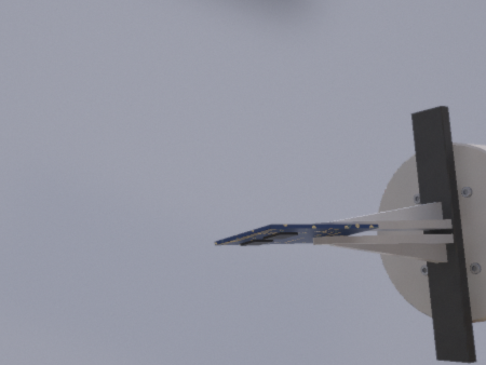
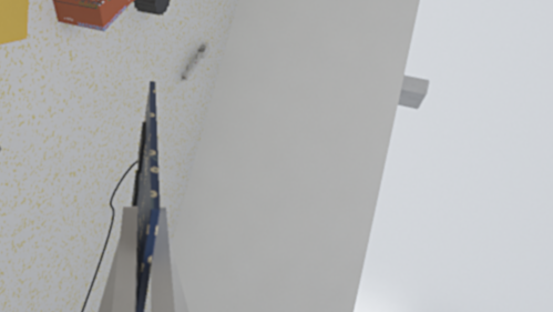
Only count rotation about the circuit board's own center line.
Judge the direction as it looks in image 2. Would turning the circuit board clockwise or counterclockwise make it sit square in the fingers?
counterclockwise
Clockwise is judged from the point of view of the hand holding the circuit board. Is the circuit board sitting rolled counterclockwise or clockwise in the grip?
clockwise
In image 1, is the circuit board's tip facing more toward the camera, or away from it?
toward
